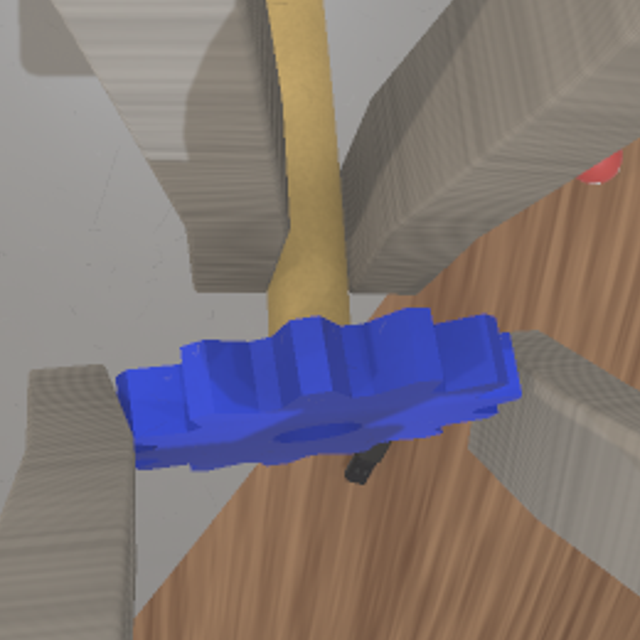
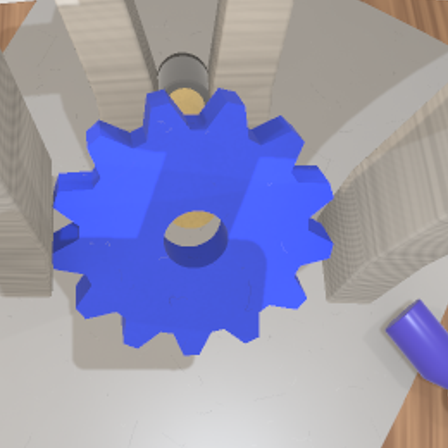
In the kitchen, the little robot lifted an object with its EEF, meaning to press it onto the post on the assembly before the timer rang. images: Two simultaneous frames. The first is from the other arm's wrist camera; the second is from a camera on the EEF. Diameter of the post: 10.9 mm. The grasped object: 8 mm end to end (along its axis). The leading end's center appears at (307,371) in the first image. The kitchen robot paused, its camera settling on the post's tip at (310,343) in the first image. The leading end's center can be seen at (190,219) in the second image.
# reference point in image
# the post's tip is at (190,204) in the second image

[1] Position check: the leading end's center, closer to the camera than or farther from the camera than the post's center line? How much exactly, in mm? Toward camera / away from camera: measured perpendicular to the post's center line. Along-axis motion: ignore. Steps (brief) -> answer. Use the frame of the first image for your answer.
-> The first image: leading end at (307,371), post at (310,343)
The second image: leading end at (190,219), post at (190,204)
Let g be the gap along the axis, d the offset away from the first image's camera, and s the offset to the right in the first image
s ≈ -0.5 mm
In the first image it looks 3.7 mm out along the axis: 0.96 g + 0.27 d = 3.7
In the second image it looks 3.0 mm out along the axis: 0.43 g + 0.89 d - 0.16 s = 3.0
Solving: g = 3.4 mm, d = 1.6 mm
Answer: Farther, 1.6 mm
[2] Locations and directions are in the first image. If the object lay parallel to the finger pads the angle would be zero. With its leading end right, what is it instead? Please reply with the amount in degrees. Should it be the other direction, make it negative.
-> 0
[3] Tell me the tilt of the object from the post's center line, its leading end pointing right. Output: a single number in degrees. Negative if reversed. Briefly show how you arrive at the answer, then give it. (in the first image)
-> Leading end at (307,371)
10 mm back along its center line: (319,446)
If it were straight, that would be at (310,446)
The difference has a component of 8.7 px right
At about 7.67 px/mm, that's 8.7 / 7.67 = 1.1 mm
Its tail end leans asin(1.1 / 10) = 6° that way, so its leading end points left
Answer: -6
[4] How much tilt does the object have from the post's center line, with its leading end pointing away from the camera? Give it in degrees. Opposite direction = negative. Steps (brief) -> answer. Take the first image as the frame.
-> If it were straight, the object would be seen about 76° from end-on
It's seen about 78° from end-on
Its tail end leans 78 - 76 = 2° farther from the camera, so its leading end points closer to the camera
Answer: -2
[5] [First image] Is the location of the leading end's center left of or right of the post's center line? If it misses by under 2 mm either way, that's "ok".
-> ok
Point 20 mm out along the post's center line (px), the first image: (316,495)
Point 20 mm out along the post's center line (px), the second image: (192,254)
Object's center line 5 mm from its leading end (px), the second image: (193,231)
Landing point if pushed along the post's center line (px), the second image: (189,212)
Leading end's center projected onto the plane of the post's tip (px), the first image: (306,347)
